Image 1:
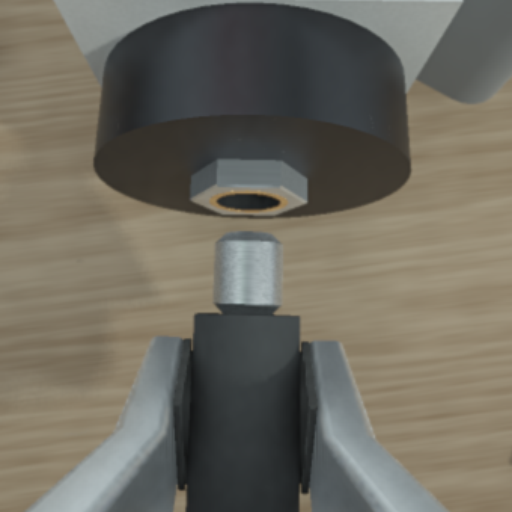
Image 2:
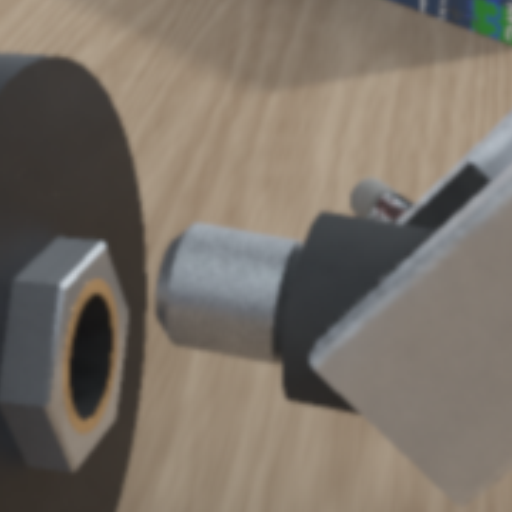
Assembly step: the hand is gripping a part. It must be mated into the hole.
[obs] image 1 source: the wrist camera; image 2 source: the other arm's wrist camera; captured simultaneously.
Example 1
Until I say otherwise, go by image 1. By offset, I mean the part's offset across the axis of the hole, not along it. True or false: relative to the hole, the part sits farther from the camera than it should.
False

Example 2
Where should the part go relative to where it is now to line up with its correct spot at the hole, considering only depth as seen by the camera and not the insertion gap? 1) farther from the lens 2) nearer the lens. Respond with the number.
1

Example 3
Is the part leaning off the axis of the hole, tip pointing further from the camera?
No

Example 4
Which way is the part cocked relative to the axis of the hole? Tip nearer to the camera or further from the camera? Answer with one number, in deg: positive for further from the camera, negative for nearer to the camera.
-5

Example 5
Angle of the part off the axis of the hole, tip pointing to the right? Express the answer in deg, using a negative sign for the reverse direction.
0
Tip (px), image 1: [249, 234]
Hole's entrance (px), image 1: [248, 202]
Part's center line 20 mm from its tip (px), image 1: [246, 350]
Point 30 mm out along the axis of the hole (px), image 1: [244, 359]
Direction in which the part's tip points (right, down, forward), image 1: [0.03, -0.98, 0.20]
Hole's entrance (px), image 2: [91, 356]
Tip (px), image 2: [168, 281]
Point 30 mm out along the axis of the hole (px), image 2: [382, 387]
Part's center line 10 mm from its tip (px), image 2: [267, 299]
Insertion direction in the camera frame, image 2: [-0.96, -0.10, 0.25]
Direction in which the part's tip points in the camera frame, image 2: [-0.96, -0.18, 0.21]
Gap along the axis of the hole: 8.5 mm
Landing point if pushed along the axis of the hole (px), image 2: [87, 273]
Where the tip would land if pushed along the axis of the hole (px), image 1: [250, 189]

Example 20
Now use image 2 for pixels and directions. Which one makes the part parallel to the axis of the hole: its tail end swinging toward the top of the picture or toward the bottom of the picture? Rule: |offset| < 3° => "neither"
Up

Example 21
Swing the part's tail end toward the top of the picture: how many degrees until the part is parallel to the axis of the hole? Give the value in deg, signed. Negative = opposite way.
5
